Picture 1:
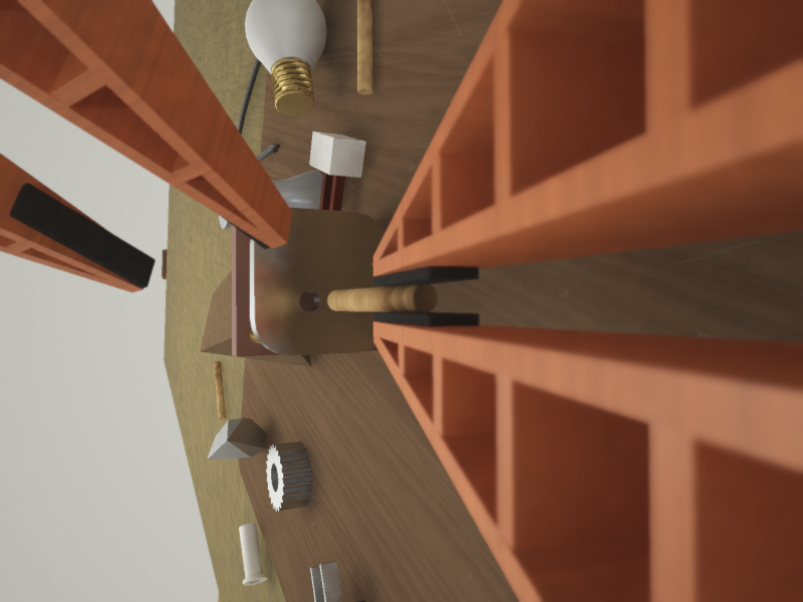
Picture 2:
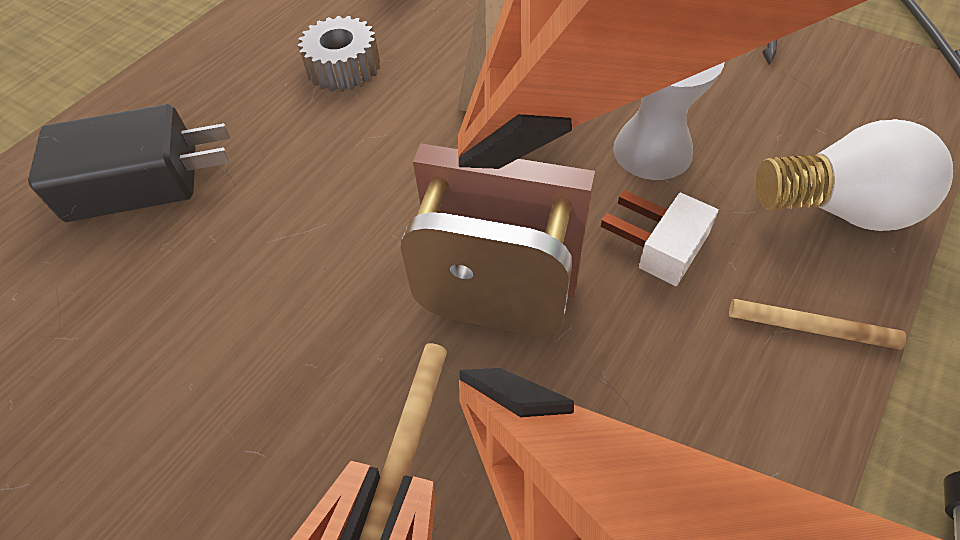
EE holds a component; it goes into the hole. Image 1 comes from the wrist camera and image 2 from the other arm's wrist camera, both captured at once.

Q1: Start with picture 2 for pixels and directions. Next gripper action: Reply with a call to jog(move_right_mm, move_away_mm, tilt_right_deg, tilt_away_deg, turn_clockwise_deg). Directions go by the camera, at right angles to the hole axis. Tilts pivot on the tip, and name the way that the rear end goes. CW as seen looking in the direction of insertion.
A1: jog(0.0, 0.1, 0, 0, 0)
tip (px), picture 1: (337, 300)
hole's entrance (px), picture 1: (309, 301)
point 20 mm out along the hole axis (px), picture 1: (332, 300)
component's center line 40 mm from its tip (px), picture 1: (406, 298)
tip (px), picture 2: (436, 349)
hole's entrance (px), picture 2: (461, 271)
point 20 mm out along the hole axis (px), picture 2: (440, 336)
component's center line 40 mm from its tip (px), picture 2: (382, 513)
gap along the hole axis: 23.6 mm
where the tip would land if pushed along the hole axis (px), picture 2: (461, 271)
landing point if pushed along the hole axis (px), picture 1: (309, 301)
